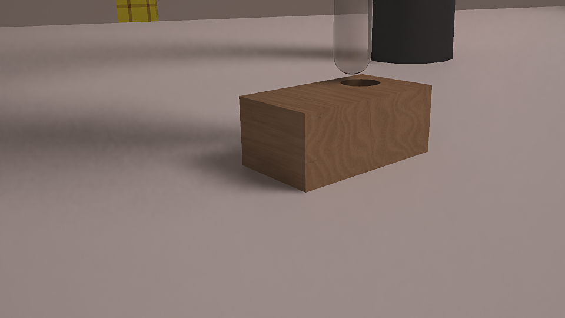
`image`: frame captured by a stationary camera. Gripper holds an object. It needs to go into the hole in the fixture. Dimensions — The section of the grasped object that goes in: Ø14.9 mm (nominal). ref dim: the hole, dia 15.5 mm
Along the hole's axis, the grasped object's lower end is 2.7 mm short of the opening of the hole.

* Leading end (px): (351, 74)
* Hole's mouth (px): (360, 82)
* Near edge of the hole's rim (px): (360, 86)
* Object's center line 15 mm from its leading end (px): (352, 35)
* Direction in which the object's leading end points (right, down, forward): [0.01, 0.97, 0.23]
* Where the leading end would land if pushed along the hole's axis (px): (351, 81)
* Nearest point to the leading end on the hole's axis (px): (360, 75)
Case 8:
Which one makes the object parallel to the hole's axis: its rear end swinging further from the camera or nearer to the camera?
Nearer
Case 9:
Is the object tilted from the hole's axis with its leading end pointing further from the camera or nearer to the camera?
Nearer
